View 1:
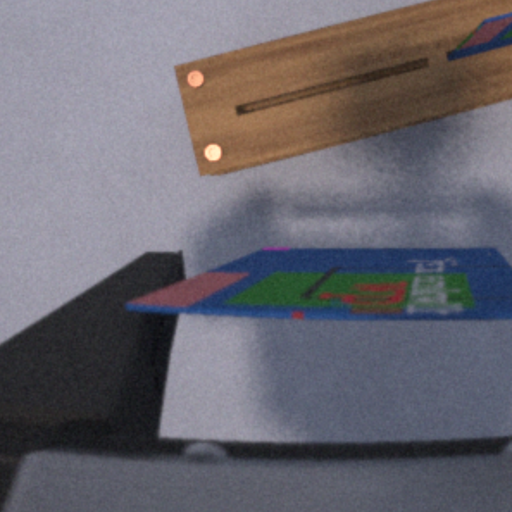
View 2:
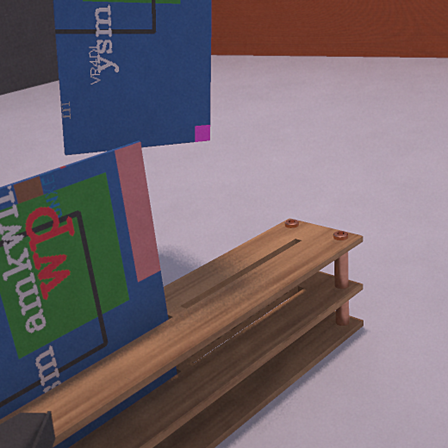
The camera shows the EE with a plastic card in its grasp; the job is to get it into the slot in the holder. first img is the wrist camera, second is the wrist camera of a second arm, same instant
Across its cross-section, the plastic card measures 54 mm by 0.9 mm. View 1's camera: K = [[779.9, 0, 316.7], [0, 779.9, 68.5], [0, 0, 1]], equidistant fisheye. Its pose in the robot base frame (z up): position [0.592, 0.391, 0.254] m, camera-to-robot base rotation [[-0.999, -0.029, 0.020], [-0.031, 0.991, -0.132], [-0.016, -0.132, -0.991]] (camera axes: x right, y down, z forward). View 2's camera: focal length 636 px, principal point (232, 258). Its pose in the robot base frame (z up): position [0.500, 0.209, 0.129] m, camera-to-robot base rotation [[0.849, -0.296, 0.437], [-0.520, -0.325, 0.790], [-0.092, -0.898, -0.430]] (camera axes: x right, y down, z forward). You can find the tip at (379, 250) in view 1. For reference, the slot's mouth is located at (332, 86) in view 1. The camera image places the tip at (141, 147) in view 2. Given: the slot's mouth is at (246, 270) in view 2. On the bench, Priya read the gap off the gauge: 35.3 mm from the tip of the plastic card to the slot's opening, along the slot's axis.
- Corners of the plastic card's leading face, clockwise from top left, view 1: (271, 247), (489, 247), (489, 251), (271, 251)
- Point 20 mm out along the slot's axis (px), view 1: (332, 77)
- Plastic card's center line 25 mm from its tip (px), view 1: (370, 262)
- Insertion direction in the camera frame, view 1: [0.02, 0.13, 0.99]
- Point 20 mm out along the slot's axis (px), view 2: (240, 212)
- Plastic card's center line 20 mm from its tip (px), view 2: (140, 87)
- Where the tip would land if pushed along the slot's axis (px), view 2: (156, 241)
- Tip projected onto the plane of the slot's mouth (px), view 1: (371, 237)
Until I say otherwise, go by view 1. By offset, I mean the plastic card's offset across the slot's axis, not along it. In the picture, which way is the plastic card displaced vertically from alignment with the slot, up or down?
Down
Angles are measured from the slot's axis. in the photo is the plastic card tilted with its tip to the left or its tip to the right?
right
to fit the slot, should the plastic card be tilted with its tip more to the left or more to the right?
left
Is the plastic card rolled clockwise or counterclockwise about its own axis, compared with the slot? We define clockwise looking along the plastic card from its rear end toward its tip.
Clockwise
